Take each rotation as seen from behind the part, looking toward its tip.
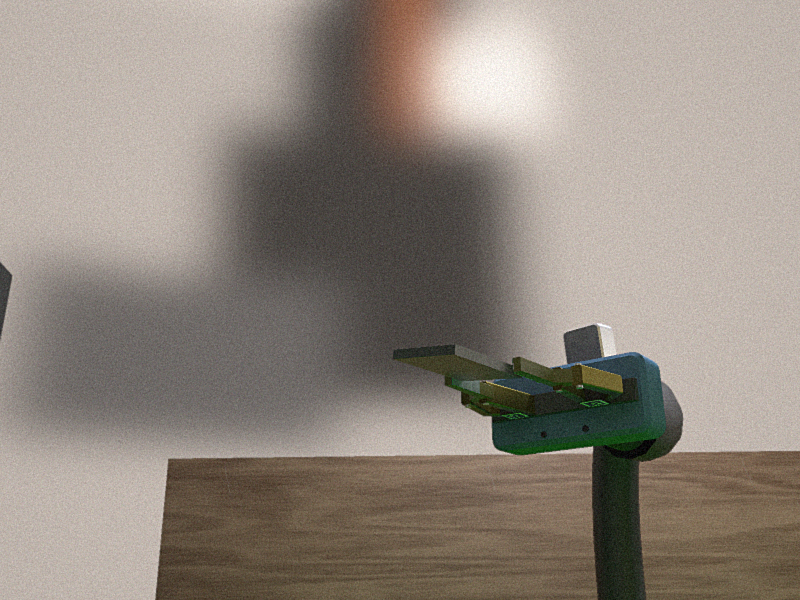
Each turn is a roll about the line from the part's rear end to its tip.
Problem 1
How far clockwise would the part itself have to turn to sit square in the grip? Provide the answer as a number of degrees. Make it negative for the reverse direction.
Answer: +7
